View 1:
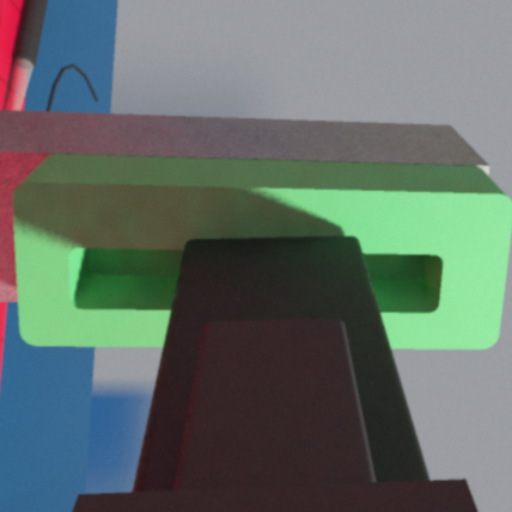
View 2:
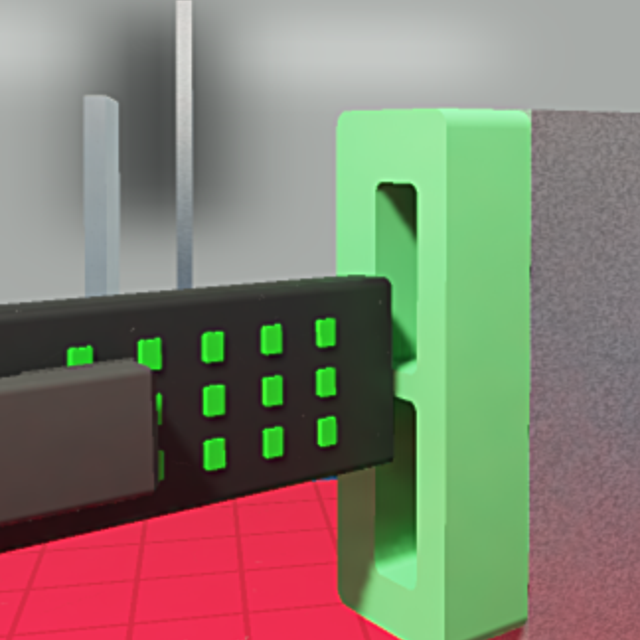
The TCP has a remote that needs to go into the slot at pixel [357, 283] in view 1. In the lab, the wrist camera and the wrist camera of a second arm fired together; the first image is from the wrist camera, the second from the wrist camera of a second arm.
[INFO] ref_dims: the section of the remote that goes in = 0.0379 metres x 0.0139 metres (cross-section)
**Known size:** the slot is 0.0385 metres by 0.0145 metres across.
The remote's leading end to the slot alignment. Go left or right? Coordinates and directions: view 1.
Right

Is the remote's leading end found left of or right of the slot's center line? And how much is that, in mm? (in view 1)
17.9 mm left

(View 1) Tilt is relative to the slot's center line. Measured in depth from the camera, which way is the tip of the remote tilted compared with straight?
Toward the camera

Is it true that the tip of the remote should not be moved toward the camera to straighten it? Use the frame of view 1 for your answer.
Yes

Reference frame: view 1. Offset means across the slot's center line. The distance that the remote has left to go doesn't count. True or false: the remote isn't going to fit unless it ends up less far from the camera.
False

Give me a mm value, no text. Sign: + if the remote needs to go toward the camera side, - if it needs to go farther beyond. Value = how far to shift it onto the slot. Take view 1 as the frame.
-8.2

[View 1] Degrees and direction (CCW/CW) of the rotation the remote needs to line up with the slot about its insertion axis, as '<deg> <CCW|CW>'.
2 CW

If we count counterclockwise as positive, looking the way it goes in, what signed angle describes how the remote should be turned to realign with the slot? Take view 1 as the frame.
-2°

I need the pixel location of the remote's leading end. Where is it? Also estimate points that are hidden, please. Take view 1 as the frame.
(273, 265)

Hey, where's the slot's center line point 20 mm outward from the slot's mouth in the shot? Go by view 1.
(368, 325)

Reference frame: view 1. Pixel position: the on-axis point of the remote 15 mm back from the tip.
(274, 297)

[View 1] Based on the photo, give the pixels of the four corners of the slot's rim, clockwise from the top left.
(272, 251), (444, 254), (438, 313), (270, 311)

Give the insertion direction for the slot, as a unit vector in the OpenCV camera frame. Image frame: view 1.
[-0.08, -0.27, 0.96]

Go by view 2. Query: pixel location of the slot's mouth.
(395, 276)

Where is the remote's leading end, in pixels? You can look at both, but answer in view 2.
(374, 366)

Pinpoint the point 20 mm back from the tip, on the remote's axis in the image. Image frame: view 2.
(292, 379)

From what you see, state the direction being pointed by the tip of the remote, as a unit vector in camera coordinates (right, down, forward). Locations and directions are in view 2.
[0.74, -0.01, 0.67]

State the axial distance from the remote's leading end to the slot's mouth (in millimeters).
1.8

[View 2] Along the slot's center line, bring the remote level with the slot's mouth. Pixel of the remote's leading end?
(381, 365)

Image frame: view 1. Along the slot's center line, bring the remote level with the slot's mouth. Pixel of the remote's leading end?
(273, 261)
